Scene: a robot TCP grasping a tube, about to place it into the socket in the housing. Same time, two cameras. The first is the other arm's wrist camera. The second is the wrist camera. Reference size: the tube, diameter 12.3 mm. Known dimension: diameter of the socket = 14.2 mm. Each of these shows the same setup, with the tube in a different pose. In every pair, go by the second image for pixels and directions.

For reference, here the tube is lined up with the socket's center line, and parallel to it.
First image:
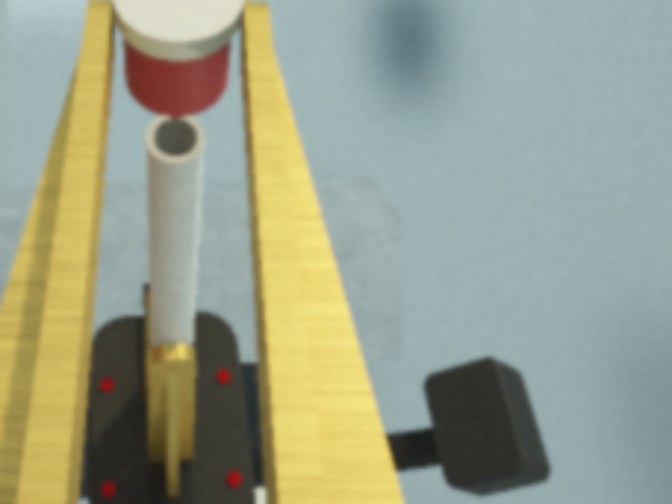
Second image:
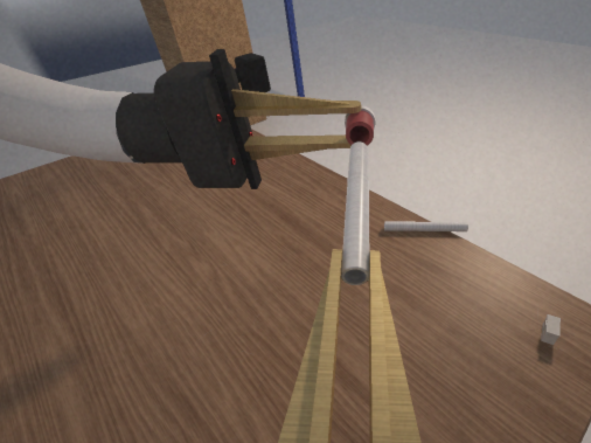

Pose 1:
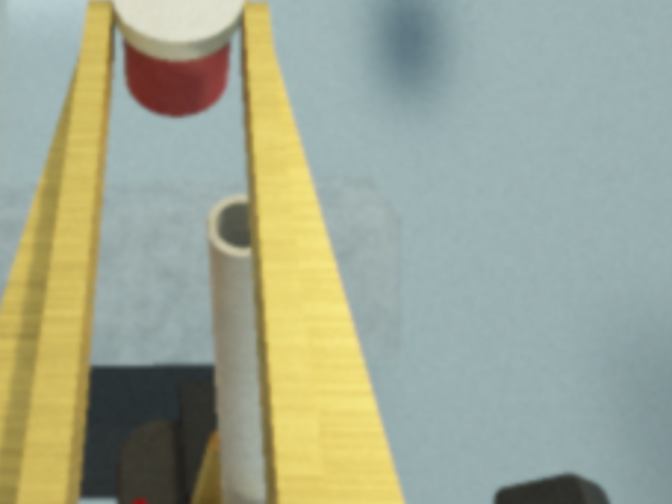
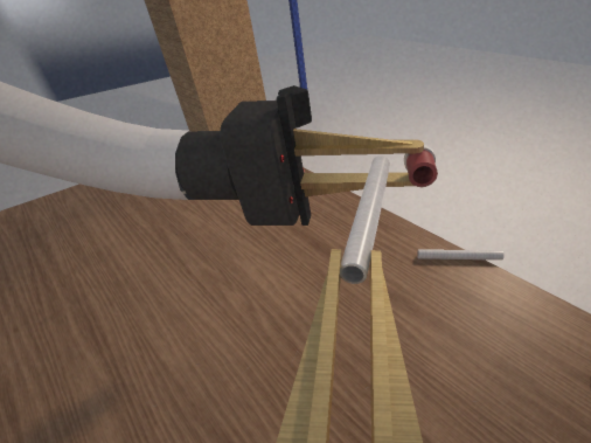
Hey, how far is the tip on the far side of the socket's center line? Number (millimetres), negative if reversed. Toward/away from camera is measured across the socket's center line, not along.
-16

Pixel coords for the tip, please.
x=380, y=164

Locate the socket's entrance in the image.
x=423, y=175

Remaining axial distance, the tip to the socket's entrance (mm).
3 mm

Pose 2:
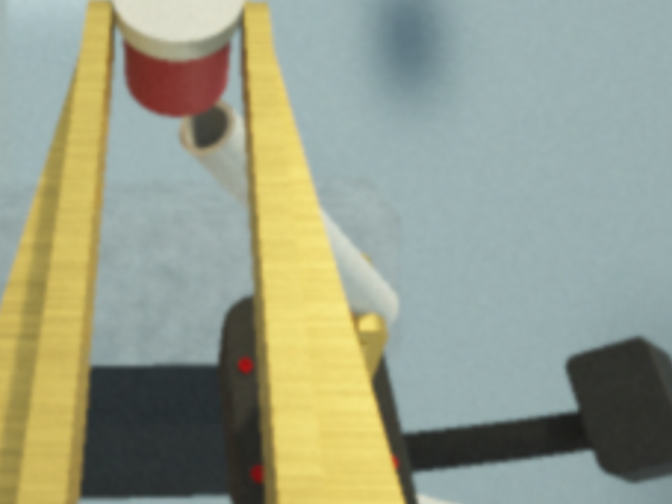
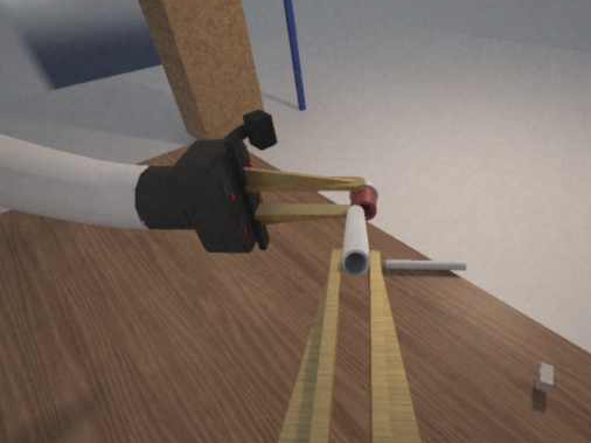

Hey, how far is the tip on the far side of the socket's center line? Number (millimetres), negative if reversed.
-6

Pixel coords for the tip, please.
x=355, y=213

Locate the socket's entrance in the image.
x=363, y=211

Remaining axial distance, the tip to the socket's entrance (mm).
10 mm
